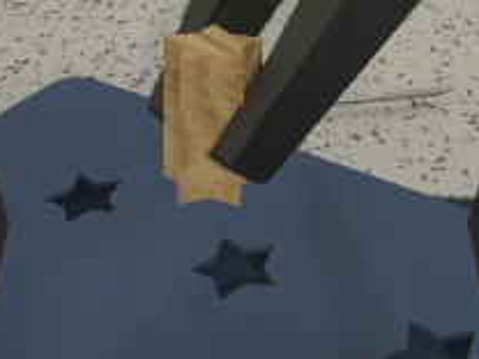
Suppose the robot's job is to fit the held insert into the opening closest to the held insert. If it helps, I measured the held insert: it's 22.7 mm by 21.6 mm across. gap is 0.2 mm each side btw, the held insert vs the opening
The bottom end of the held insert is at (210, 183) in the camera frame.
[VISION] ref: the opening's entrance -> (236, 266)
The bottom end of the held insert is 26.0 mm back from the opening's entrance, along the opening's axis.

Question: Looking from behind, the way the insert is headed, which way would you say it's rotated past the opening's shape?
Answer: Clockwise.

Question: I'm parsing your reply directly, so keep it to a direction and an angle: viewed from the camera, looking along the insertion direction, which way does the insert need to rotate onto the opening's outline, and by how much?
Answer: counterclockwise 17.0°

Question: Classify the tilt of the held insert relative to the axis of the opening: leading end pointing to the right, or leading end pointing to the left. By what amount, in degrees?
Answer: left, 6.3°

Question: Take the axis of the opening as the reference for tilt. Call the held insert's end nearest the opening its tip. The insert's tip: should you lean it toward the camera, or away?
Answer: away

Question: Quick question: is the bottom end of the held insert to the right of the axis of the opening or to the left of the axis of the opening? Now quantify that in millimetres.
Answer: left, 4 mm

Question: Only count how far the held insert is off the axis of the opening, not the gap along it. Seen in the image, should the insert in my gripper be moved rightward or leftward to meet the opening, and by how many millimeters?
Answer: Rightward, 4 mm

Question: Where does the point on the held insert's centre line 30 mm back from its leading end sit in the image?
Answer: (212, 68)

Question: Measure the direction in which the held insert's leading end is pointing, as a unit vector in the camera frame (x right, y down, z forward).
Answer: [-0.03, 0.93, 0.38]

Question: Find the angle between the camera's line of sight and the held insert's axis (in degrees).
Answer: 58.3°

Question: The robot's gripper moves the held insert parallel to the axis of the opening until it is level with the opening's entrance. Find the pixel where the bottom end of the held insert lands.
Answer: (218, 265)
